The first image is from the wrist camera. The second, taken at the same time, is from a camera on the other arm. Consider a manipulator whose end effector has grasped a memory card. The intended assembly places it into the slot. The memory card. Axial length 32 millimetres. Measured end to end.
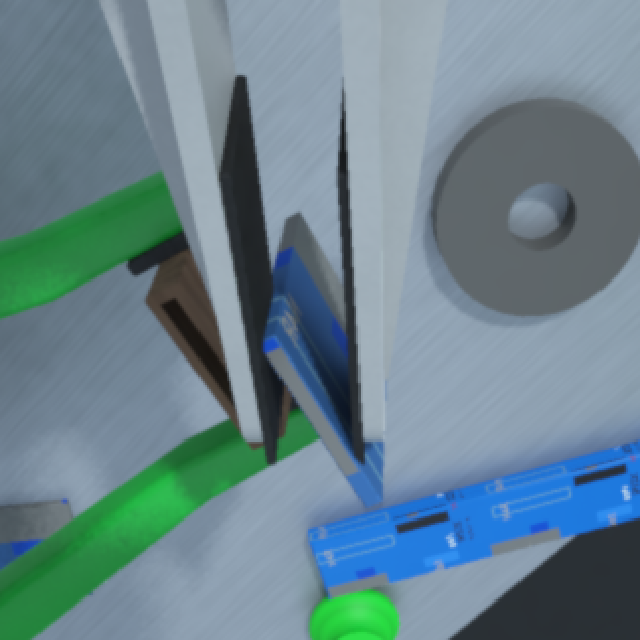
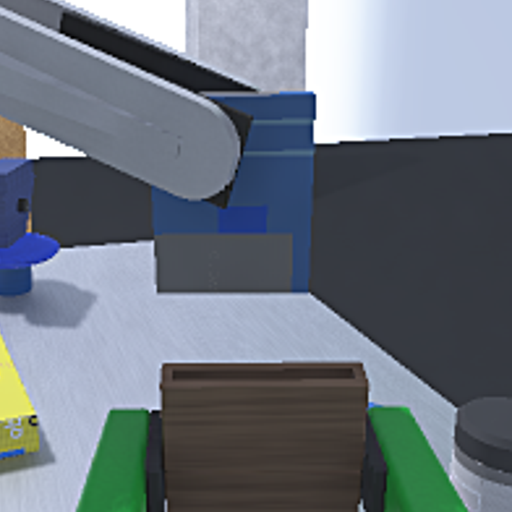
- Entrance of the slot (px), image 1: (217, 371)
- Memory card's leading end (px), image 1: (338, 292)
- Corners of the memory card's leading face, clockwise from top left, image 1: (285, 217), (299, 210), (386, 360), (372, 366)
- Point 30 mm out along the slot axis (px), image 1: (182, 502)
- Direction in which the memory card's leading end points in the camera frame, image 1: [0.01, -0.61, 0.79]
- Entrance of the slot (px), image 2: (262, 374)
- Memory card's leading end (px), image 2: (231, 291)
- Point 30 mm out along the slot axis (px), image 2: (266, 162)
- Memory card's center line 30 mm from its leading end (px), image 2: (231, 107)
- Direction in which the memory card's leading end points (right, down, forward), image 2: [0.03, 0.92, 0.39]
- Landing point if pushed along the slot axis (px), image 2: (231, 298)
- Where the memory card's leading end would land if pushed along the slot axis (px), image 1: (338, 287)

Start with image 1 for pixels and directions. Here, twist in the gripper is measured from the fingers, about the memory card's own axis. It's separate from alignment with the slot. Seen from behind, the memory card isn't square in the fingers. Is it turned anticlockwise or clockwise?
anticlockwise

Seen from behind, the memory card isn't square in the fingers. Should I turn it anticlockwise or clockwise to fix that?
clockwise

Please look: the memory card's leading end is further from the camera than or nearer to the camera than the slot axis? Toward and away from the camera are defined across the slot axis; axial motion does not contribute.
Nearer

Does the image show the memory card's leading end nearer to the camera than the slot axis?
Yes

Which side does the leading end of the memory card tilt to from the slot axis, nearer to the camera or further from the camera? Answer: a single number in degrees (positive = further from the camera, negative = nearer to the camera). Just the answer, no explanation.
0

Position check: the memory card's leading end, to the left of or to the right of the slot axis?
Right

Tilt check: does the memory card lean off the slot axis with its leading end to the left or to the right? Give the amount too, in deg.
0°

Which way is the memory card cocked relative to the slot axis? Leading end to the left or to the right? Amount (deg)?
0°
